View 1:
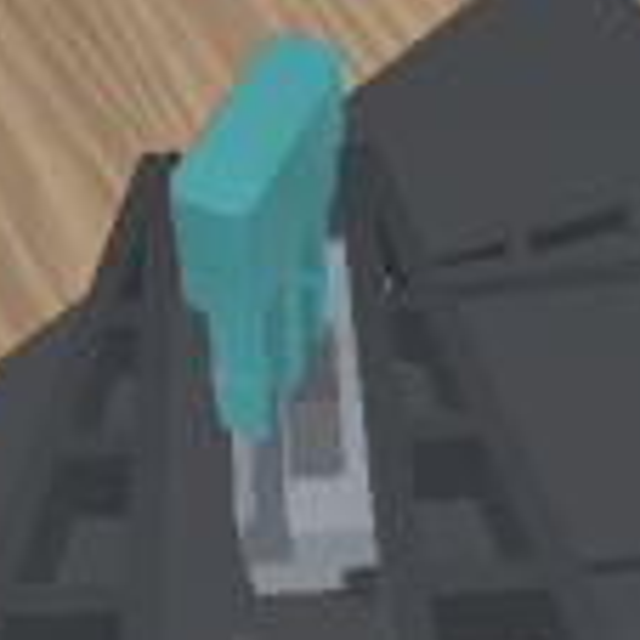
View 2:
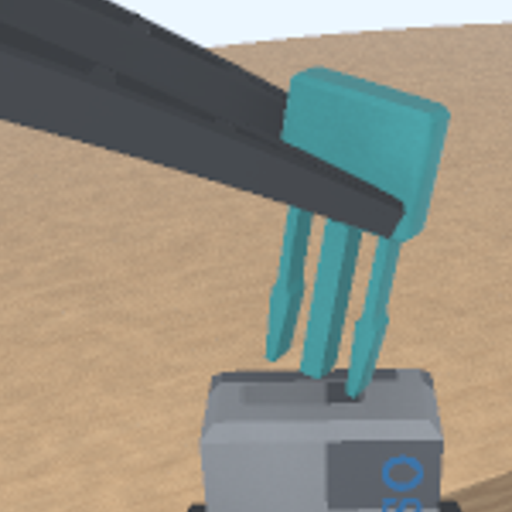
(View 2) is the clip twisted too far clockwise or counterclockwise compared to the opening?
clockwise
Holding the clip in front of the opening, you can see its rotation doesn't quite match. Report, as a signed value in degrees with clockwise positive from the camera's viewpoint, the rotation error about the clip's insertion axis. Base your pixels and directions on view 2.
+29 degrees
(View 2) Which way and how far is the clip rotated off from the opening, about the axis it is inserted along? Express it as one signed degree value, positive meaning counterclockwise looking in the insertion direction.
-29°
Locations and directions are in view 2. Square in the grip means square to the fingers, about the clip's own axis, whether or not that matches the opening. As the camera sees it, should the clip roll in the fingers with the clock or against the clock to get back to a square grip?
against the clock
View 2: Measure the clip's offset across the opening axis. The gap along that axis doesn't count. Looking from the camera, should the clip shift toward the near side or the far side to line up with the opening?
Near side
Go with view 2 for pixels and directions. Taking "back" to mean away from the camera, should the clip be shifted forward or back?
forward
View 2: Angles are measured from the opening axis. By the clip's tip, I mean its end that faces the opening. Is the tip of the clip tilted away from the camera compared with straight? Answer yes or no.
yes
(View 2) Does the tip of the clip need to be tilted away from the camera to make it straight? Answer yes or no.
no
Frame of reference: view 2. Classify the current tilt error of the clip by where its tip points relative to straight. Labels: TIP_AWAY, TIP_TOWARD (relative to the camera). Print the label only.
TIP_AWAY
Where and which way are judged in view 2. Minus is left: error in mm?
2.5 mm
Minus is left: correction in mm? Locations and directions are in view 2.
-2.5 mm
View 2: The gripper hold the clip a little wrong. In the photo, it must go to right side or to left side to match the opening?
Left side
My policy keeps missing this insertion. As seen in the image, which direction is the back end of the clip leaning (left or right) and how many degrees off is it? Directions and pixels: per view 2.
Right, 10 degrees
